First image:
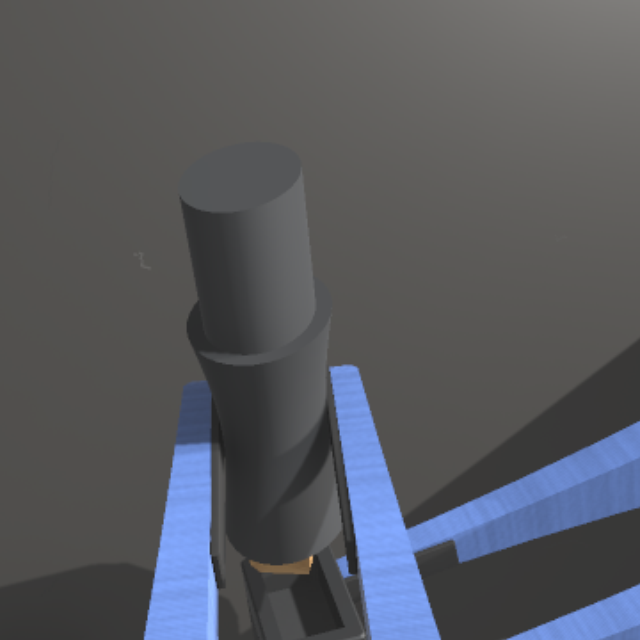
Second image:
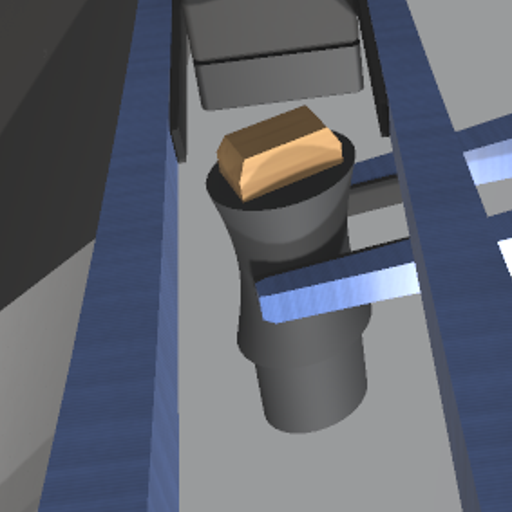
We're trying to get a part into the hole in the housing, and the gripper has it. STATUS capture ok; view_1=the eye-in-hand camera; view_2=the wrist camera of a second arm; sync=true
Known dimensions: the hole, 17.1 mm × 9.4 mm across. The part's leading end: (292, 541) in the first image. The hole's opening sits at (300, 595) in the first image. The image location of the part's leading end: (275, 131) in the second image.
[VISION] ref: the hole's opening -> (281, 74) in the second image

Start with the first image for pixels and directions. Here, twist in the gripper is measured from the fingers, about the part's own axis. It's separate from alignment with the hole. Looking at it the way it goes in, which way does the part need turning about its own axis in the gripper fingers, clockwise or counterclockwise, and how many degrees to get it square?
13° counterclockwise
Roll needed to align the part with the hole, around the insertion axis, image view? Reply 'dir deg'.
ccw 23
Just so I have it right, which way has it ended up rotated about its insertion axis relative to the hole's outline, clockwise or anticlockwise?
Clockwise
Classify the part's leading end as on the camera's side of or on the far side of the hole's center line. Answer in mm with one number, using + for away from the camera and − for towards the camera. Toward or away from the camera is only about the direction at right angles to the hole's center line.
1.9
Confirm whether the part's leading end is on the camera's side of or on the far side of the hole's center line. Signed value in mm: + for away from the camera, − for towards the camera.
1.9
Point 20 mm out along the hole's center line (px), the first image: (287, 496)
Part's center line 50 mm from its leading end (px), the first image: (249, 237)
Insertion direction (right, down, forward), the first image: [0.07, 0.78, 0.63]
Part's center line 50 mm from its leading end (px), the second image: (311, 365)
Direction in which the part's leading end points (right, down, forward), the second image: [-0.10, -0.85, -0.52]
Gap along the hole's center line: 9.6 mm
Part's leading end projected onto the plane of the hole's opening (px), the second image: (267, 76)
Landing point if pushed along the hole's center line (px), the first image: (298, 586)
